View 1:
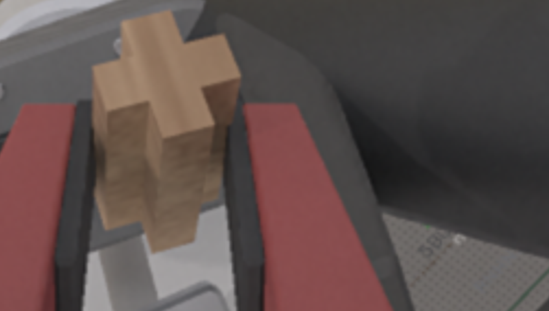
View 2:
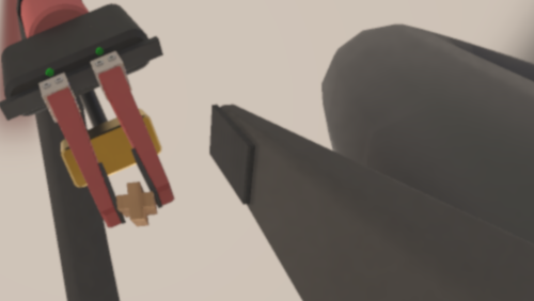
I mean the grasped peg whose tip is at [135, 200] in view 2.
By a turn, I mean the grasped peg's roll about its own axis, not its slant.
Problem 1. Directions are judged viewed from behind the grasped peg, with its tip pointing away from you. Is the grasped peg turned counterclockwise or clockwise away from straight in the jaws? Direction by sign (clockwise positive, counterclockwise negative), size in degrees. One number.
-18
